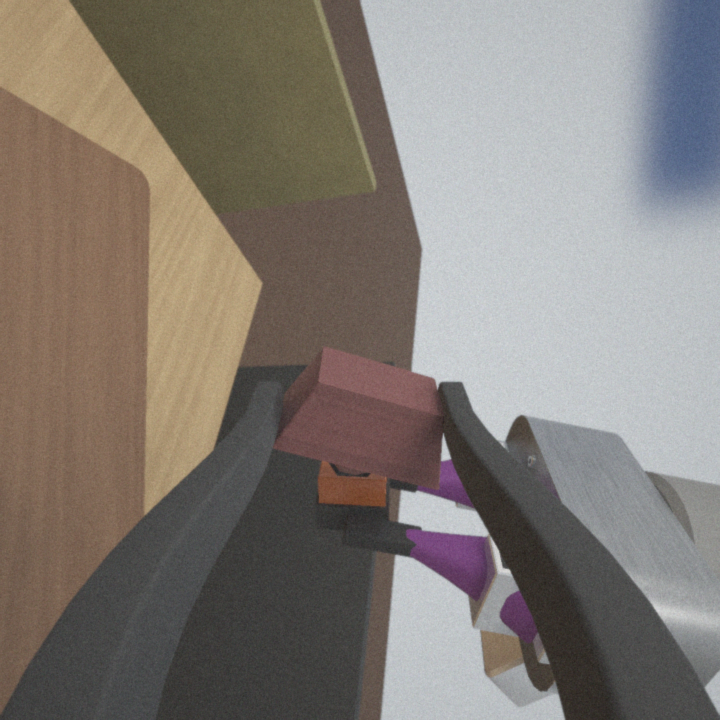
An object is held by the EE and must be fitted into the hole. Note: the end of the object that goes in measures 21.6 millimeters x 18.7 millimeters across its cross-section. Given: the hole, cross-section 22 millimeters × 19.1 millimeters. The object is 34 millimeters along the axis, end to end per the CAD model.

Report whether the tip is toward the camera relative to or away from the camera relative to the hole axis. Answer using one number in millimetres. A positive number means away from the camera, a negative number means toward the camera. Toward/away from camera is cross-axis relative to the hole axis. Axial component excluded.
-18.8
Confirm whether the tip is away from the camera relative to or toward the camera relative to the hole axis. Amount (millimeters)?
toward, 18.8 mm
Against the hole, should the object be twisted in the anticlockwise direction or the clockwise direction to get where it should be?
clockwise
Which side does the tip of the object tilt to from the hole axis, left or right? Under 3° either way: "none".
left
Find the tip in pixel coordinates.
[347, 463]
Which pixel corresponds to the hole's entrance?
[354, 460]
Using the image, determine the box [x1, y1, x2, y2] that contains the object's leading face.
[332, 452, 362, 474]
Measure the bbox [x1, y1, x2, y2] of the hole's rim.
[327, 444, 381, 477]
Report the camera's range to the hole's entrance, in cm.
19.0 cm
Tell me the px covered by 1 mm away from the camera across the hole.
1.7
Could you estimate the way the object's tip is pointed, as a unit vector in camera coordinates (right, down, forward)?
[-0.31, 0.83, 0.46]
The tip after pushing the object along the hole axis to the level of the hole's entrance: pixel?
[348, 494]
